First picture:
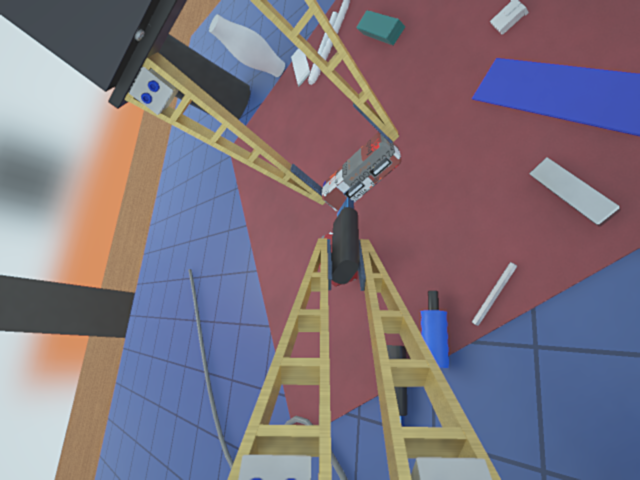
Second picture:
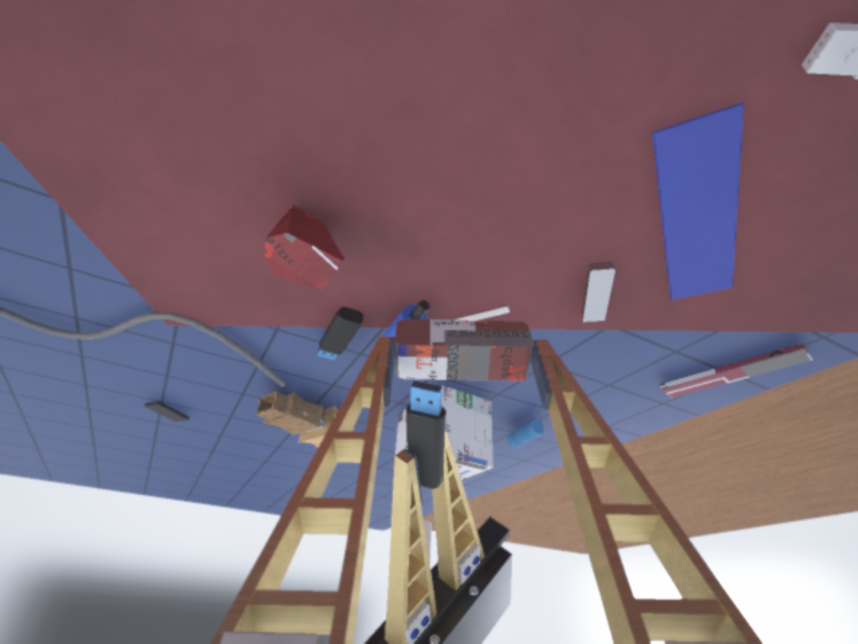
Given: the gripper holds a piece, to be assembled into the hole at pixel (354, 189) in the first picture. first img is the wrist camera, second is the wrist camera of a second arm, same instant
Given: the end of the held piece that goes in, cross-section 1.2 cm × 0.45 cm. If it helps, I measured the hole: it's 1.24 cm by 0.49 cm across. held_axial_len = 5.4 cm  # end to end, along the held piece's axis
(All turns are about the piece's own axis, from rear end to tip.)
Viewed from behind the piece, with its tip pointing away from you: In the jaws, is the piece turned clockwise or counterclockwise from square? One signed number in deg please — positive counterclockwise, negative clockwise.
-25
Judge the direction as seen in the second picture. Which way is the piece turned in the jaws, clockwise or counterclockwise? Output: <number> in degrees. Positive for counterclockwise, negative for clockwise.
25
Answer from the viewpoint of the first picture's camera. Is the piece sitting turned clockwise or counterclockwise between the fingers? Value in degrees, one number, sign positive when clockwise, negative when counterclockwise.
25
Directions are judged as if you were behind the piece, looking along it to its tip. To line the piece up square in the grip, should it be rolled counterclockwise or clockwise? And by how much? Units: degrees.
Counterclockwise, 25°
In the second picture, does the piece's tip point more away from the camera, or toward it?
Toward
